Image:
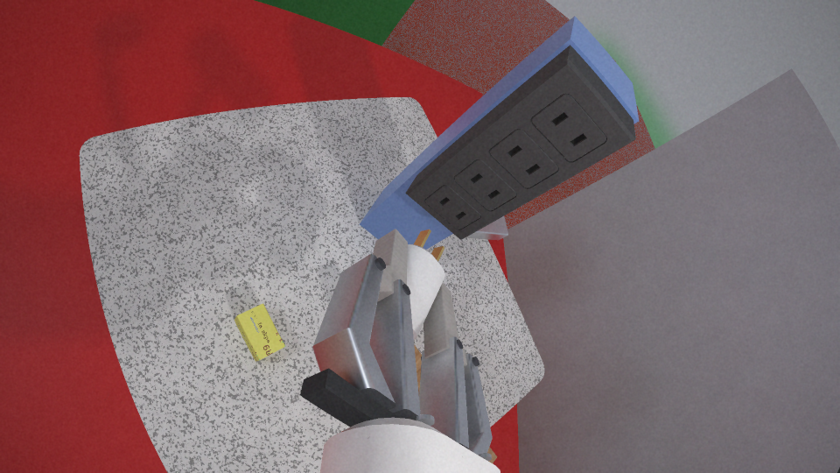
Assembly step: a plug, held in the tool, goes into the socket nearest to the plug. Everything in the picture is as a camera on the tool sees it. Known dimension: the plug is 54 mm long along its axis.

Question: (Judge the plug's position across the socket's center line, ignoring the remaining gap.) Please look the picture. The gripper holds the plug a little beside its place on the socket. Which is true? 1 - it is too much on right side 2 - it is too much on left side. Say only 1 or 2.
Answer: 2

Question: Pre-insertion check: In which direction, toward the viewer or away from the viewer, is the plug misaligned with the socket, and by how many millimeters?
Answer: Toward the viewer, 2.0 mm

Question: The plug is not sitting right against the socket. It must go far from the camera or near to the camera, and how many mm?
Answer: Far from the camera, by 2.0 mm.

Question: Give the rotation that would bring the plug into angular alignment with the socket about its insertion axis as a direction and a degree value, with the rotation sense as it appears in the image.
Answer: anticlockwise 16 deg

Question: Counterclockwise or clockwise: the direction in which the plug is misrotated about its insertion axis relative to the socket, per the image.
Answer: clockwise
